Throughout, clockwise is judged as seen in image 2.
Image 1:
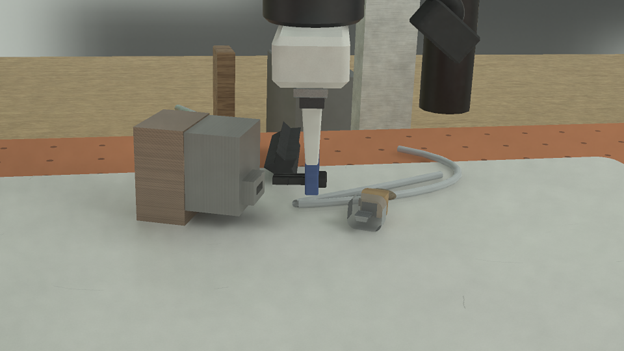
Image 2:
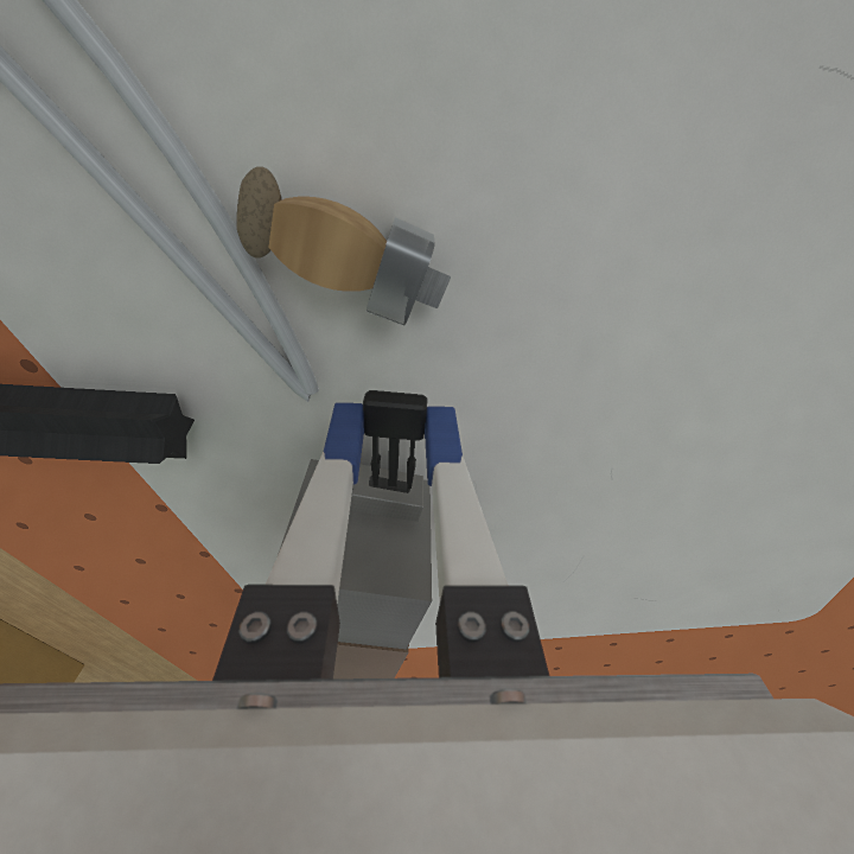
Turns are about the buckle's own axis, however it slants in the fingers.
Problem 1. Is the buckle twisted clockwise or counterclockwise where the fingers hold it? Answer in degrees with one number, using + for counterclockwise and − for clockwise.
-5
